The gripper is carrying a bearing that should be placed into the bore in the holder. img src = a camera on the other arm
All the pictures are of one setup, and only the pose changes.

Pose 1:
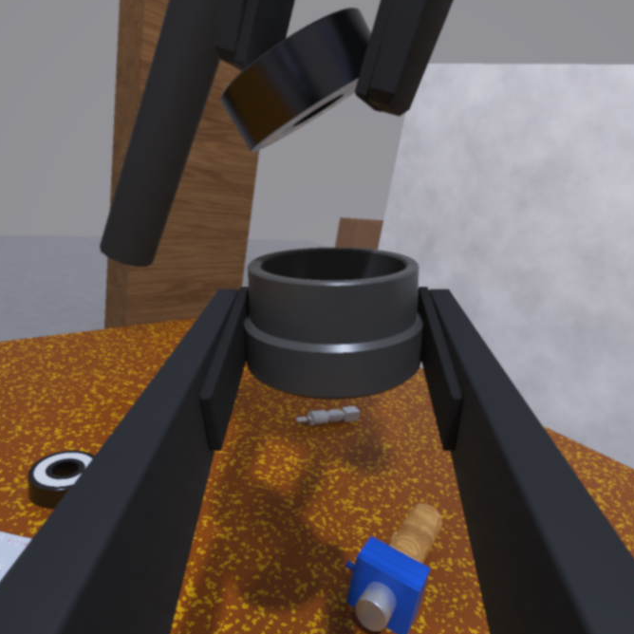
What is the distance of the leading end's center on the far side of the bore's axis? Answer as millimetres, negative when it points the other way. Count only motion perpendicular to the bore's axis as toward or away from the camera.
0

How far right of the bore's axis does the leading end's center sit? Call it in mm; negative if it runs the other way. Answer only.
-3

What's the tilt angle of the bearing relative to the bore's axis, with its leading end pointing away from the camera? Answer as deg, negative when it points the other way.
1

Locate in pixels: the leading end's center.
(318, 110)

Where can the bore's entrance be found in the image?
(333, 262)

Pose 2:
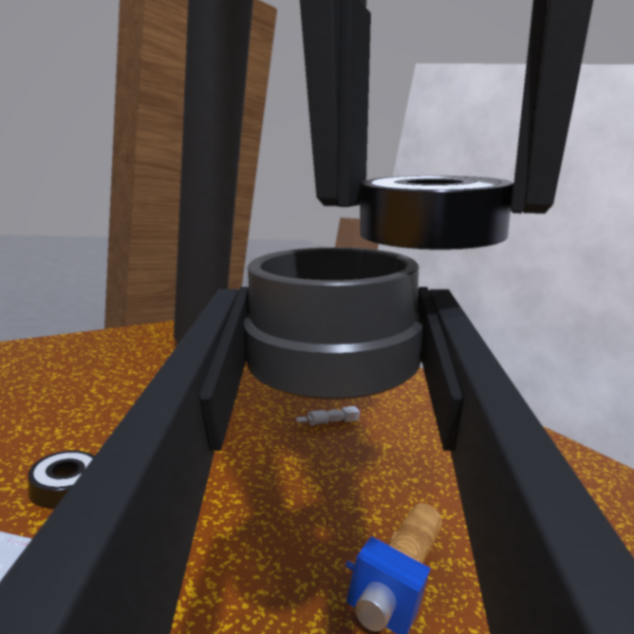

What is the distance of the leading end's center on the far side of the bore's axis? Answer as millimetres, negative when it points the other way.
3

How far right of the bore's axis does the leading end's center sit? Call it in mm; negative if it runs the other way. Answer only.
22

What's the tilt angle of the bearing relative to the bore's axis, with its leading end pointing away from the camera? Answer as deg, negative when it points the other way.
3

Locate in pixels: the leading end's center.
(432, 233)

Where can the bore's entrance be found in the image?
(333, 262)

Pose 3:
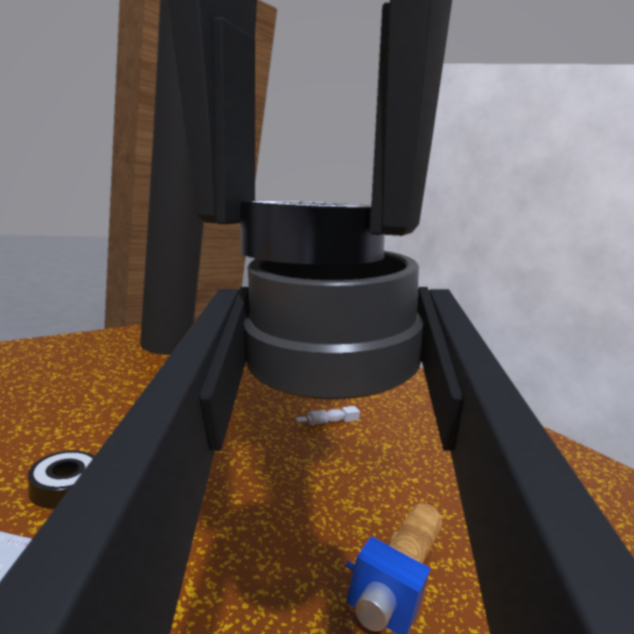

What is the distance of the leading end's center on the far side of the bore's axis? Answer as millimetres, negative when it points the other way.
2

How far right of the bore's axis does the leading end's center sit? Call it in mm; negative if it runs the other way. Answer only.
-5

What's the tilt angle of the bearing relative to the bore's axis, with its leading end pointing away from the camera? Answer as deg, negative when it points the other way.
-4

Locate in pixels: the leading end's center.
(312, 253)

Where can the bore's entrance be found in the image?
(333, 262)

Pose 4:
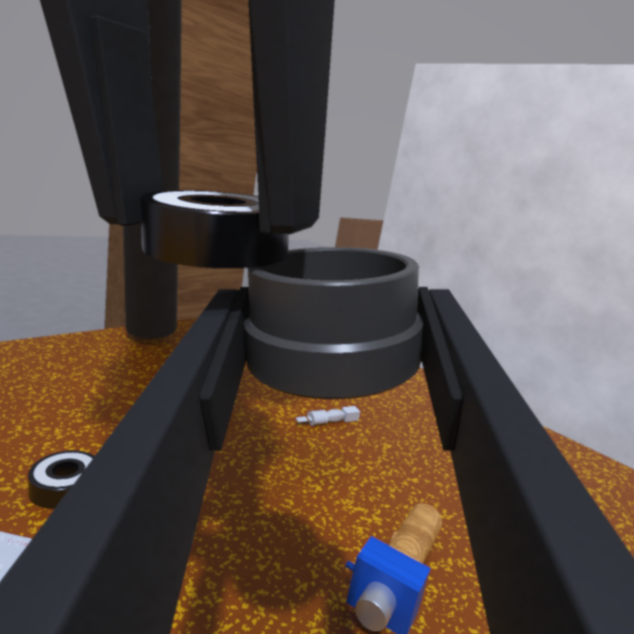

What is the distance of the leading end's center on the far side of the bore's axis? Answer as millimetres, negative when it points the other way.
7

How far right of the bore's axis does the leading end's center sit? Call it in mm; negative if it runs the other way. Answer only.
-26

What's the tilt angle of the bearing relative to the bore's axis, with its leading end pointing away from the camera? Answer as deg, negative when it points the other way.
3

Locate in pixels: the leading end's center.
(217, 249)

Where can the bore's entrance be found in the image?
(333, 262)

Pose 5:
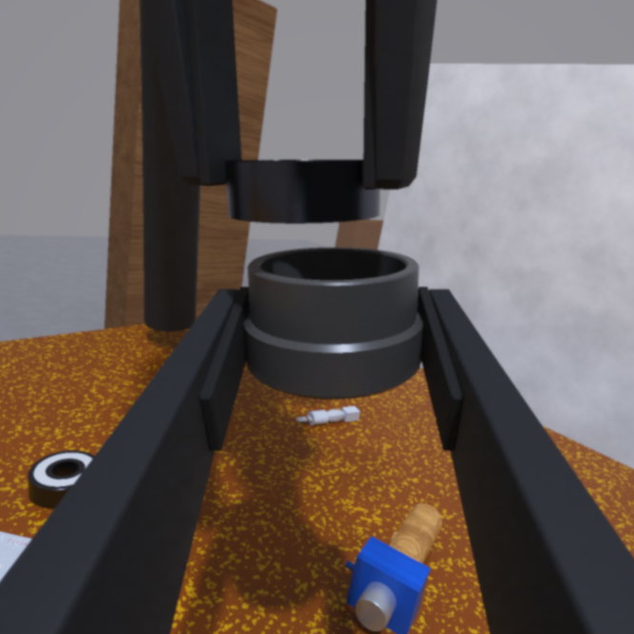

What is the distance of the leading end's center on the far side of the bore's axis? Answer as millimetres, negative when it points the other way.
-1

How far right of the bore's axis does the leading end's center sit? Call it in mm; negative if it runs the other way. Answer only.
-6

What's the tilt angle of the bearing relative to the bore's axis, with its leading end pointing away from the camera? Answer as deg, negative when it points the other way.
0

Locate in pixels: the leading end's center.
(305, 214)

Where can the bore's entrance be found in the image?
(333, 262)

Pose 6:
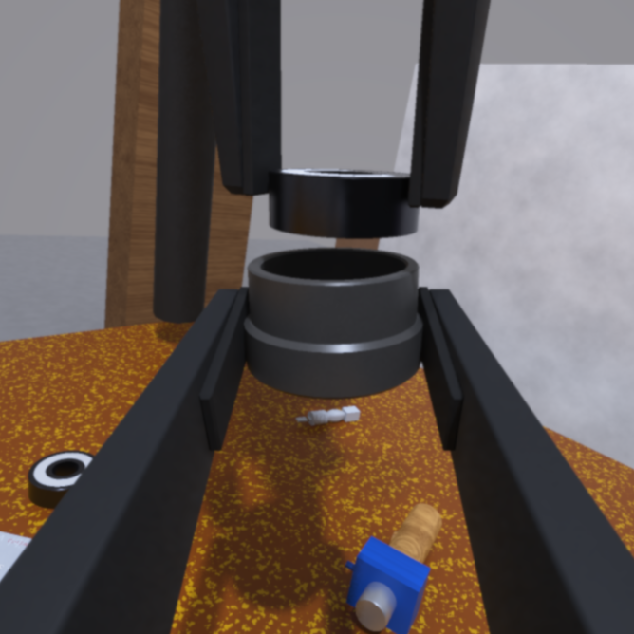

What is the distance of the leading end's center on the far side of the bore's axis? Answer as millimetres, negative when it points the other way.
-1

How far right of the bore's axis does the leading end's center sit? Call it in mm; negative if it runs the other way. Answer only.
2

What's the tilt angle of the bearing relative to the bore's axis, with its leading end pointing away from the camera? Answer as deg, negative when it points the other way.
1

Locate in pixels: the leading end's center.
(343, 225)

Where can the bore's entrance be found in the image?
(333, 262)

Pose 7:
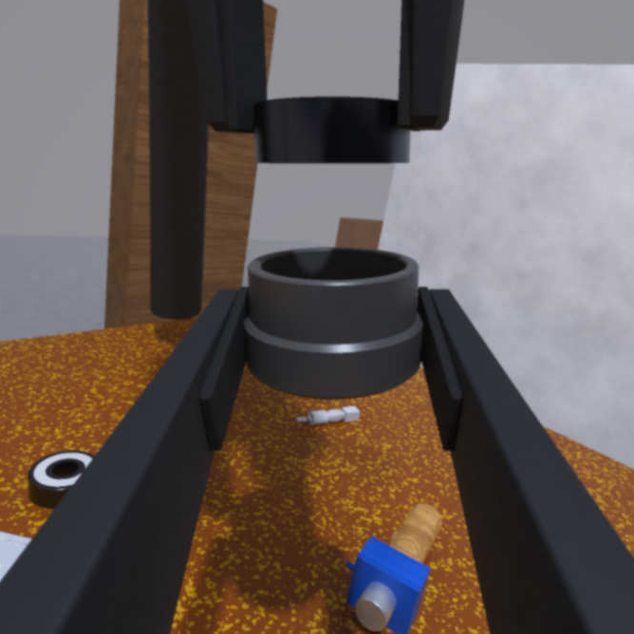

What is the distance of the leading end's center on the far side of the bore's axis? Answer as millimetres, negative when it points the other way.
0

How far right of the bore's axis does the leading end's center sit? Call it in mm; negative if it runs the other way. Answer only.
0

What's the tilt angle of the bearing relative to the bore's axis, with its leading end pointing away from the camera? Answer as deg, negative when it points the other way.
0

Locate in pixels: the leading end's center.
(333, 162)

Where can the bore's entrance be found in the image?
(333, 262)

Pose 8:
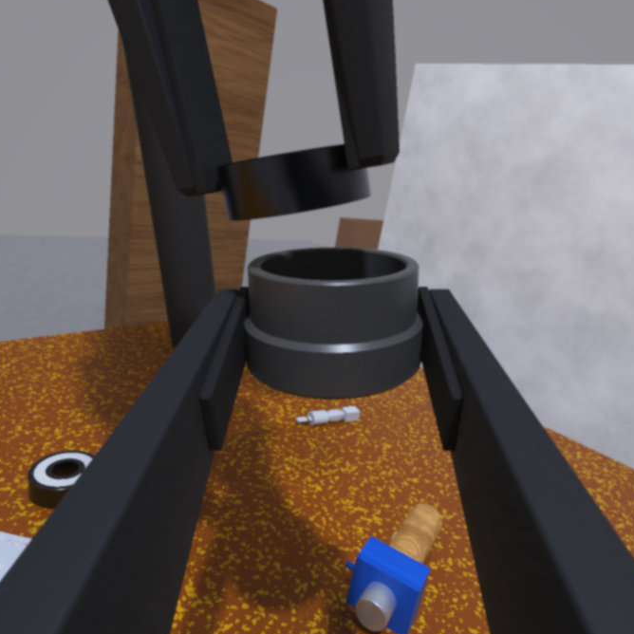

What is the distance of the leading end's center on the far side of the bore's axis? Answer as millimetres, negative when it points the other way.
3

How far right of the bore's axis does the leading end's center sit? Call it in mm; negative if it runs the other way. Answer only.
-7

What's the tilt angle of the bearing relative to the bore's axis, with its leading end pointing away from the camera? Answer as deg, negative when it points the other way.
-1

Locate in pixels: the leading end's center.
(300, 206)

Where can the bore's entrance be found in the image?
(333, 262)
